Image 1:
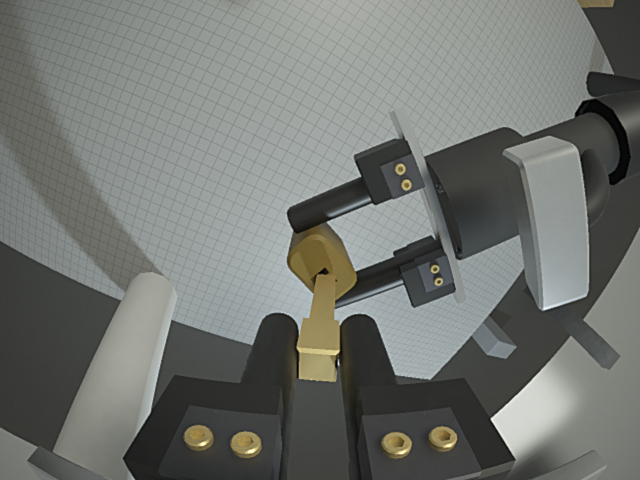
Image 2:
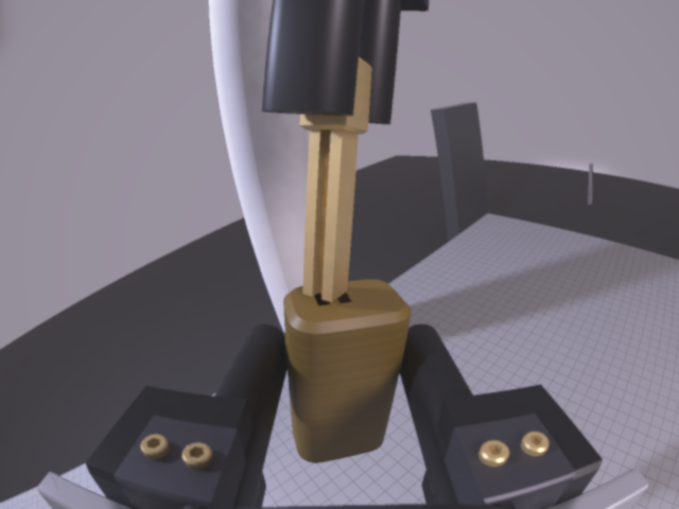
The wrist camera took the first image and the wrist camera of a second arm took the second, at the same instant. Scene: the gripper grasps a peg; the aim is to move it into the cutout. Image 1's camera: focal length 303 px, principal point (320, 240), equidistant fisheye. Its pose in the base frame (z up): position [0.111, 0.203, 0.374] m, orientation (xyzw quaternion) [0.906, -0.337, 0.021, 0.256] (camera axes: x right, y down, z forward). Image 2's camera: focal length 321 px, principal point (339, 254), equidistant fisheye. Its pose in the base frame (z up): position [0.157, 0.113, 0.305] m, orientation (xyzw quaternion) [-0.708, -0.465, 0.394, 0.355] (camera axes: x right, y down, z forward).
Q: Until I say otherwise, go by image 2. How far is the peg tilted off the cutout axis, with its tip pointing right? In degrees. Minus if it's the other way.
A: -1

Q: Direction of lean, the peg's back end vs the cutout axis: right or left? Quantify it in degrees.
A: 1° right

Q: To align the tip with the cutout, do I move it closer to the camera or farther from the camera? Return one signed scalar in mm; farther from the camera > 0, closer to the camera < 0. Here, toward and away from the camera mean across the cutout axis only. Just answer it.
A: 0.3

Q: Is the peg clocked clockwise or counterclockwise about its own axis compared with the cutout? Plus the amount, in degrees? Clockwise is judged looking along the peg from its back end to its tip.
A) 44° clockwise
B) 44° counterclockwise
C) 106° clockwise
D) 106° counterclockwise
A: A

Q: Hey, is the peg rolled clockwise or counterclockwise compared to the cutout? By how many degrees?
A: 44° clockwise

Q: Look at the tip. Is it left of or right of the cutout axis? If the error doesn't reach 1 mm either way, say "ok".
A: Left

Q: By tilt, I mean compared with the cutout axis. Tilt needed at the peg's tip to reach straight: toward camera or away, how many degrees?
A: Away, 6°

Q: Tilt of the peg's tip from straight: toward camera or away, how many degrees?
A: Toward, 6°

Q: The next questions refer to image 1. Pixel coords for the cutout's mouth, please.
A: (323, 280)

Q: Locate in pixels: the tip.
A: (325, 283)

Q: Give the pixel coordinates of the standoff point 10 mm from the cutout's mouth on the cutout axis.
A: (324, 288)

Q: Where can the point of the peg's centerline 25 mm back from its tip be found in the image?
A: (323, 308)

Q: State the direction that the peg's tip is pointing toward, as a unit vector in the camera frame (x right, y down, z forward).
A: [0.06, -0.27, 0.96]

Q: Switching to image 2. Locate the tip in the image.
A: (325, 292)

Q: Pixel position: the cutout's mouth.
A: (331, 295)

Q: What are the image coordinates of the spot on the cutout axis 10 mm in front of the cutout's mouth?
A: (332, 263)

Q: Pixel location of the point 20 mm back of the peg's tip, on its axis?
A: (329, 221)

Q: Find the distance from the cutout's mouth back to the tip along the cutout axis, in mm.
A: 1.1

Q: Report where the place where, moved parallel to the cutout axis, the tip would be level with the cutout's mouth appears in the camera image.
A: (325, 295)

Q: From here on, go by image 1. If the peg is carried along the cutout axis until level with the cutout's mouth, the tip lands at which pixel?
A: (325, 282)

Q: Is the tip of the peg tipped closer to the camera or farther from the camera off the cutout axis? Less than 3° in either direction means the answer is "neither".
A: neither
